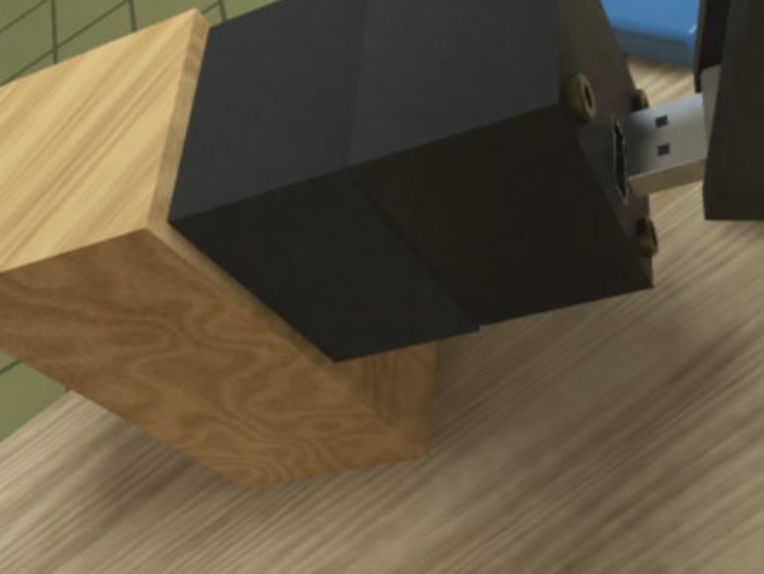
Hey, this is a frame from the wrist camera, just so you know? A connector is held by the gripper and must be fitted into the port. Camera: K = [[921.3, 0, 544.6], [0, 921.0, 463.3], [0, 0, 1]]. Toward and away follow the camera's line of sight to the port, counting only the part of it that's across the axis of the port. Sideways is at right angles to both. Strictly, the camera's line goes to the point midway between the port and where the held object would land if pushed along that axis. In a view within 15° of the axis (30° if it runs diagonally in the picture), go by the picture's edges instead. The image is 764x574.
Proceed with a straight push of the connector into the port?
Yes. It's lined up and straight, so slide it straight in.
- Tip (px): [628, 156]
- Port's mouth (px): [619, 159]
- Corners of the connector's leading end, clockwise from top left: [622, 115], [631, 136], [635, 199], [625, 179]
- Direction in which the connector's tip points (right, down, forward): [-0.93, 0.15, 0.34]
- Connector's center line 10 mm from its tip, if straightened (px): [696, 138]
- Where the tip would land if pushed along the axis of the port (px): [619, 159]
